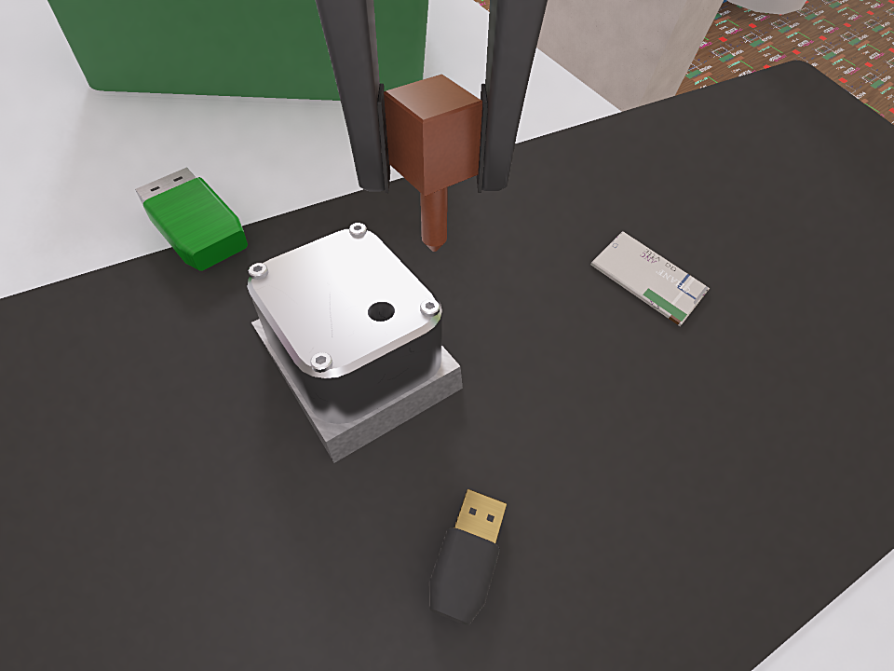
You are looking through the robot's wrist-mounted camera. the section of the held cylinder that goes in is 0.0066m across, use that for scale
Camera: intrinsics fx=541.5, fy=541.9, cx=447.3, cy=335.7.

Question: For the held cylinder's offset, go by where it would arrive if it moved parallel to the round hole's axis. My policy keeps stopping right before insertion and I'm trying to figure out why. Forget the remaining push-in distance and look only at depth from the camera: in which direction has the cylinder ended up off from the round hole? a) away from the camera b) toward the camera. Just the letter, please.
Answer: a

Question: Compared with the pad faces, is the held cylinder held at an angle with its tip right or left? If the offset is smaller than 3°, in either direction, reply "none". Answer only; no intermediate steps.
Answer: none
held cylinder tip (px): (434, 249)
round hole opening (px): (381, 311)
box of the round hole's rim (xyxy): [367, 301, 395, 321]
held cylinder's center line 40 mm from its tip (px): (433, 104)
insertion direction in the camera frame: [-0.01, 0.64, 0.76]
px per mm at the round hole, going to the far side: 2.6
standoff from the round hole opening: 1.87 cm
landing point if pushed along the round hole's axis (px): (435, 298)
